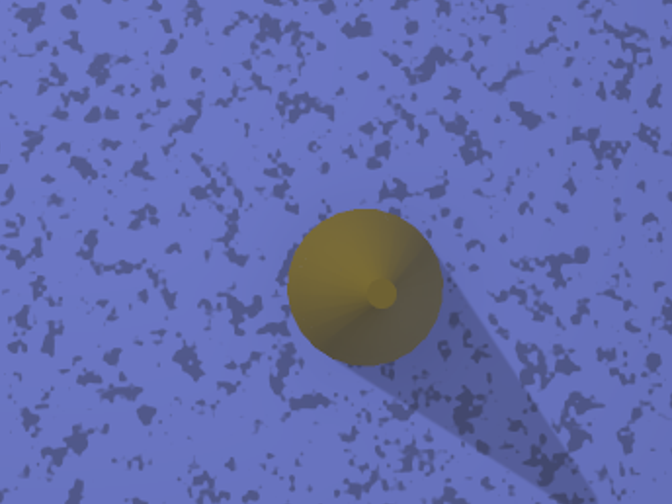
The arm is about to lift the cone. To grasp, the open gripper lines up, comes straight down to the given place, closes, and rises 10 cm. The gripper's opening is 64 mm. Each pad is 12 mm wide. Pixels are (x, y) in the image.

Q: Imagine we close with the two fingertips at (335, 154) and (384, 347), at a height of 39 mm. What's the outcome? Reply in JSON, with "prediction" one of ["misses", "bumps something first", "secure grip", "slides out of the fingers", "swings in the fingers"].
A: {"prediction": "secure grip"}
